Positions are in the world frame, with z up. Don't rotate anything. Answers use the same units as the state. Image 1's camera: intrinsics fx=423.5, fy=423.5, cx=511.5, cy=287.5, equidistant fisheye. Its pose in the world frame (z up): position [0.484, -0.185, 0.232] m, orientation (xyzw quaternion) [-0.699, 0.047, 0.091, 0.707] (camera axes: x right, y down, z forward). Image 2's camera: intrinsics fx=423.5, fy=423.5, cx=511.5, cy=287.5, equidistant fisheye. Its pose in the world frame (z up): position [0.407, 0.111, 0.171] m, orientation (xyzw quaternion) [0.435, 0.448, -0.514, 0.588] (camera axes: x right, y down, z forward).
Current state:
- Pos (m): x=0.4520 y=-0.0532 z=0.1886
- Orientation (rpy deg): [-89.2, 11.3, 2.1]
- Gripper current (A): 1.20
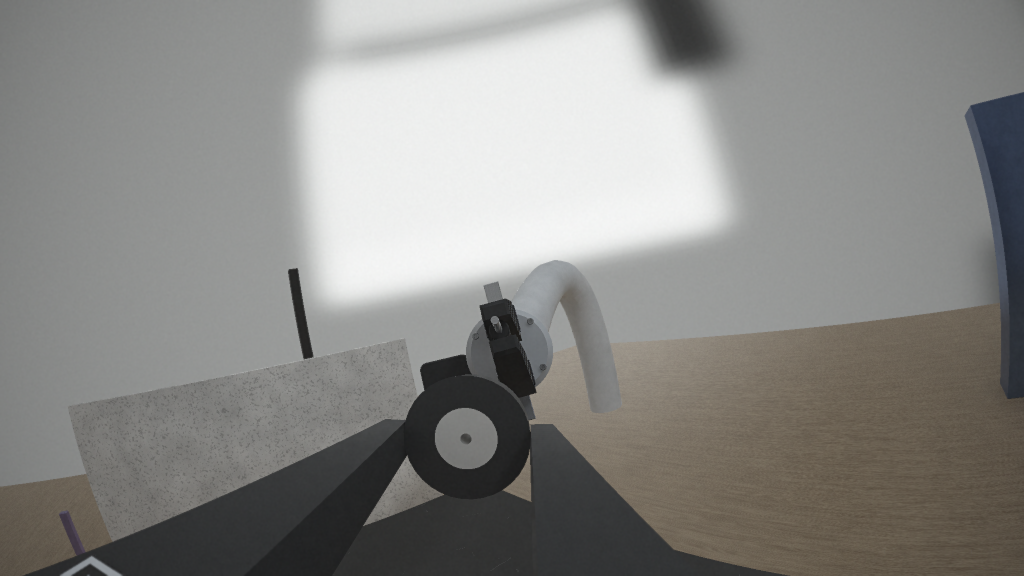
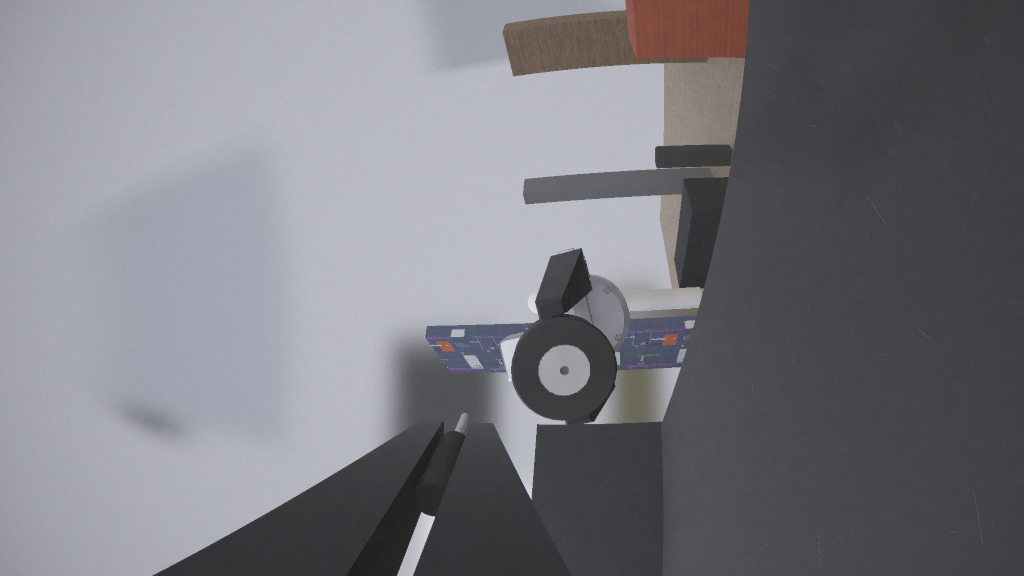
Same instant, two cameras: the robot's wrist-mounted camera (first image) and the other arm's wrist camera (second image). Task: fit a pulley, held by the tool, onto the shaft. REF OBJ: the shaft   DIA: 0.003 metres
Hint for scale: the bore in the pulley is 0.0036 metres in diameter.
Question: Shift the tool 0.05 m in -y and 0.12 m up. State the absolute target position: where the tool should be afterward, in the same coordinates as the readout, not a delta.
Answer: x=0.4520 y=-0.1032 z=0.3086

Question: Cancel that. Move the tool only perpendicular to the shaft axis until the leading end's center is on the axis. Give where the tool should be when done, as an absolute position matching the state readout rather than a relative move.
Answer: x=0.4665 y=-0.0439 z=0.2259

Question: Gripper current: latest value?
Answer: 1.20 A
